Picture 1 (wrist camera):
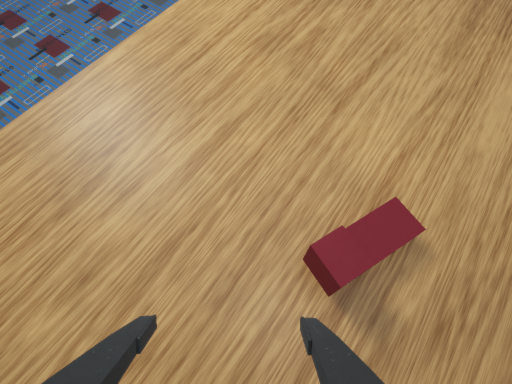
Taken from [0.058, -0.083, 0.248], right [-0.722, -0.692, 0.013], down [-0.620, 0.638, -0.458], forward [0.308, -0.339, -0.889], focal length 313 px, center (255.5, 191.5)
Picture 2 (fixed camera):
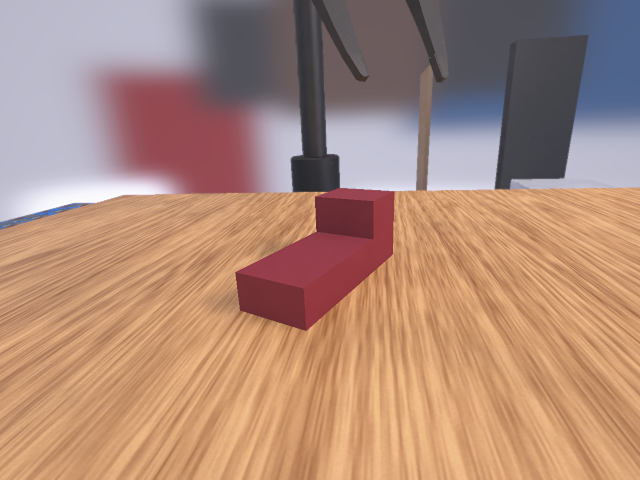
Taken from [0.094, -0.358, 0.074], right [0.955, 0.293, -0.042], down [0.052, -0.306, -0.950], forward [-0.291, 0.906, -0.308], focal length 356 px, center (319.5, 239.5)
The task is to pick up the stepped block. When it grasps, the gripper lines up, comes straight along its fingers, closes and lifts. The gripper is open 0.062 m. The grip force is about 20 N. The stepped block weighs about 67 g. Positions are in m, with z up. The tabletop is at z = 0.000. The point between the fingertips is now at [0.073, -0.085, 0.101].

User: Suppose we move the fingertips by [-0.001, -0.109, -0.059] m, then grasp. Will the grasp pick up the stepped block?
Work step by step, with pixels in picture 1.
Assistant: Open fingertips: [301, 211] and [387, 212]
Their height above the table: 0.042 m
Way in: clear.
Between the pads: nothing. They close 0.007 m to the side of it.
Answer: No.

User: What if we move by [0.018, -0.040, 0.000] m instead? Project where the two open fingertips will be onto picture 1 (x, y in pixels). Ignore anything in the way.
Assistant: [198, 231] and [324, 233]

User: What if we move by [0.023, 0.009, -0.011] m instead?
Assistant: [118, 301] and [248, 303]
